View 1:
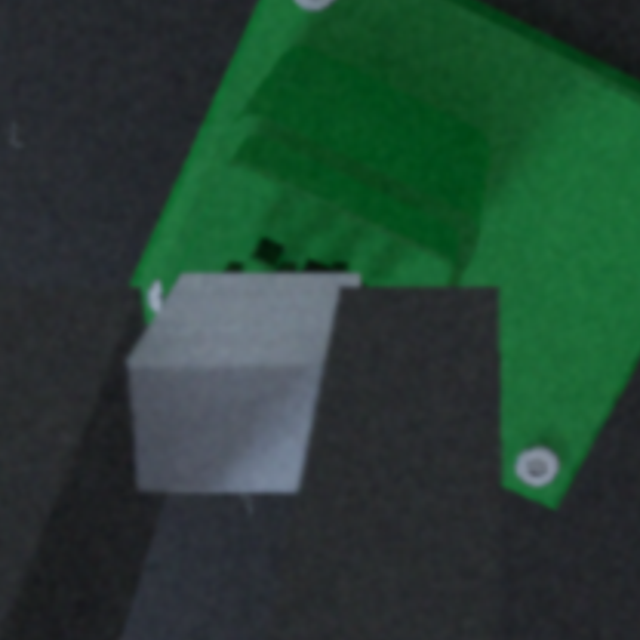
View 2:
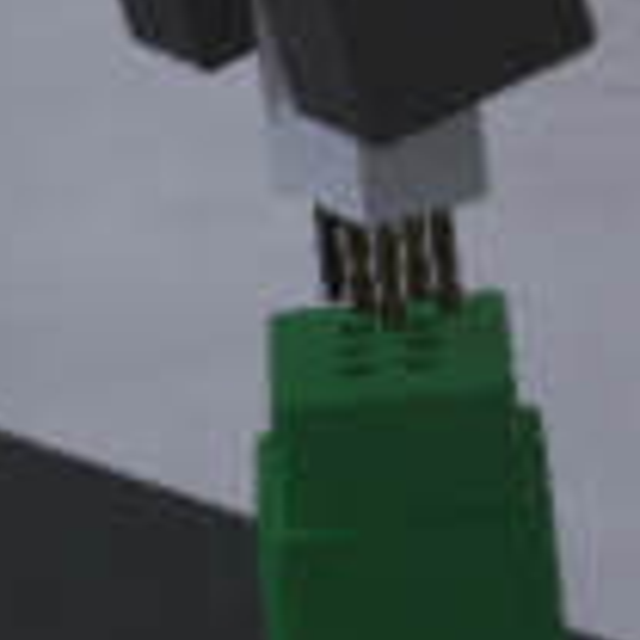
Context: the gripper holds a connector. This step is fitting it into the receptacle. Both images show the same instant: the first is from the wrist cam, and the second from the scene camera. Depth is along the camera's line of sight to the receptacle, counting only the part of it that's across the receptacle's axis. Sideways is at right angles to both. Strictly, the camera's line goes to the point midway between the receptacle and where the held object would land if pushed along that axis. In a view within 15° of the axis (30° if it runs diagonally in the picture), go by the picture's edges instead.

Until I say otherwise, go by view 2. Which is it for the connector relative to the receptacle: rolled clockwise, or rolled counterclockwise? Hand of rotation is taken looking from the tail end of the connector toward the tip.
Counterclockwise

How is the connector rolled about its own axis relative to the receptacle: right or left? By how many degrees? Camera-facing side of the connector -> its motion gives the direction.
27° right

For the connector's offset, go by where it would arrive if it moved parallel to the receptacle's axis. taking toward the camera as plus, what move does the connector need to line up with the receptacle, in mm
+1.4 mm

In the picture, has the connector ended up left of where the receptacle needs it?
No

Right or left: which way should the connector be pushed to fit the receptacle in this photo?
It should be pushed to the left.
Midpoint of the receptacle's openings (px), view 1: (304, 295)
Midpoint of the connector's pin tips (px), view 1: (290, 294)
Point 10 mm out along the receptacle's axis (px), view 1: (289, 332)
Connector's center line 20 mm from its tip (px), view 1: (255, 373)
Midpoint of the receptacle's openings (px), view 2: (389, 345)
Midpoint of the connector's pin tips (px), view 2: (392, 306)
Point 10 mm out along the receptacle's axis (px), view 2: (376, 227)
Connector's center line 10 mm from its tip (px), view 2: (380, 188)
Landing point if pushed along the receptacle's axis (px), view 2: (396, 339)
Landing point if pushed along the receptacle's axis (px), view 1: (294, 284)

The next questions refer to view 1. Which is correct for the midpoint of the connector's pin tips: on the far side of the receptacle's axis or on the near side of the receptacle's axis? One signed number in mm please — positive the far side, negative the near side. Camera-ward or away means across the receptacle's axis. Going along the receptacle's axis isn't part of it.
-0.7
